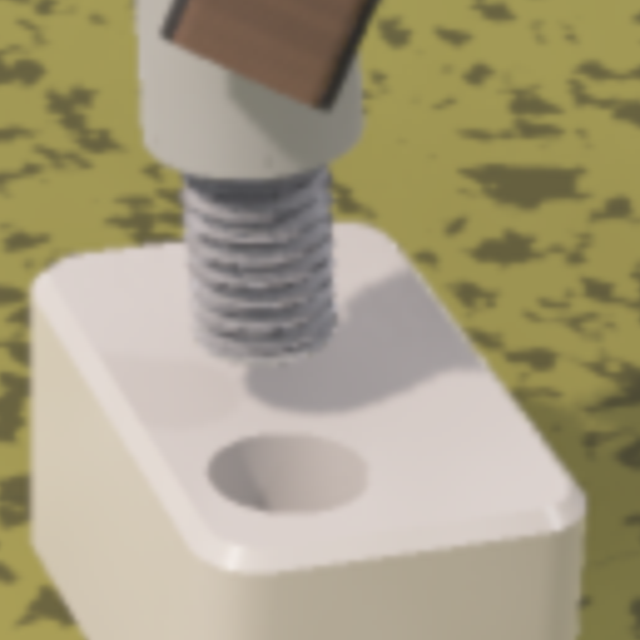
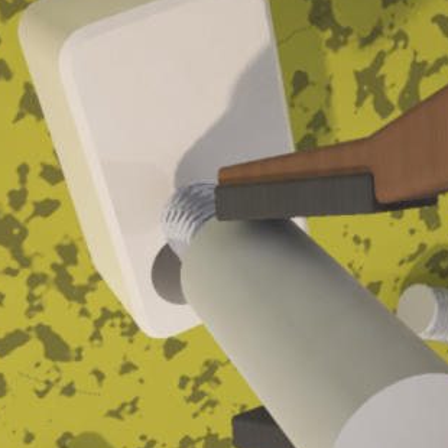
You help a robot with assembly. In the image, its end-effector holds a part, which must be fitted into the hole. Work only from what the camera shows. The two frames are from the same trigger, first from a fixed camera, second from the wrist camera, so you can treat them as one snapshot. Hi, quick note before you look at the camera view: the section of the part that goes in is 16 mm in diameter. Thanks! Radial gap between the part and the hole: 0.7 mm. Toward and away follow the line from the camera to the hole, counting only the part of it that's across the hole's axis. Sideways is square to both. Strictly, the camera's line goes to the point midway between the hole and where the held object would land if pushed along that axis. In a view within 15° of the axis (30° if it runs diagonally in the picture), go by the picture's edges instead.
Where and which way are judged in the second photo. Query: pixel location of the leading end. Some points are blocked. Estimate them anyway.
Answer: (198, 216)

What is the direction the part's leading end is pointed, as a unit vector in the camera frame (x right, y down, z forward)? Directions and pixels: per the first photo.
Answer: [0.05, 0.80, 0.60]

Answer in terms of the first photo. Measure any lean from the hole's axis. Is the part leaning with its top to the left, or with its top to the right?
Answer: Top to the left

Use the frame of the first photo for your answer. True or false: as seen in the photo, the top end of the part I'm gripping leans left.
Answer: True

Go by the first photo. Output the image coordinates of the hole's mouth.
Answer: (289, 473)

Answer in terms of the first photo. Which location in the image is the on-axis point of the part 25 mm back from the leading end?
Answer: (252, 117)

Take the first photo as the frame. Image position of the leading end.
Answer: (264, 333)

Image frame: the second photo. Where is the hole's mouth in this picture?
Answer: (189, 268)

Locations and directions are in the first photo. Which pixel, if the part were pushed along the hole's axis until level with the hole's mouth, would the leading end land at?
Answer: (262, 401)

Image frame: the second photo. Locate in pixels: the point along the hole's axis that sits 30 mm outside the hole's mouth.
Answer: (253, 336)

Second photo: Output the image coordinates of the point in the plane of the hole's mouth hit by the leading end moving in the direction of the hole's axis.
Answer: (181, 201)

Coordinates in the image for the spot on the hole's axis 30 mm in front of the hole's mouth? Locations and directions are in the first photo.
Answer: (298, 213)

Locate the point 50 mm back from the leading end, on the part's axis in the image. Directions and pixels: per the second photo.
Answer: (311, 342)

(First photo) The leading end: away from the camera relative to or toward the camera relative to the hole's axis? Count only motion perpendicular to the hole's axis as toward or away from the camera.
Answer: away

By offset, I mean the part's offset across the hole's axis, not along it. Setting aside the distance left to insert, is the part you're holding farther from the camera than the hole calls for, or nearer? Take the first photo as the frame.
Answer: Farther

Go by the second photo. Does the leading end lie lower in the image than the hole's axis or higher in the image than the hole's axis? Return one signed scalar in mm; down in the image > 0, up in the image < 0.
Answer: -9

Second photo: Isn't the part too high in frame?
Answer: Yes

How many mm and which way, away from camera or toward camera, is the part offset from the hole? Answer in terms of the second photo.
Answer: 13 mm toward the camera.

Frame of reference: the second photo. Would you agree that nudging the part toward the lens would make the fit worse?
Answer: Yes
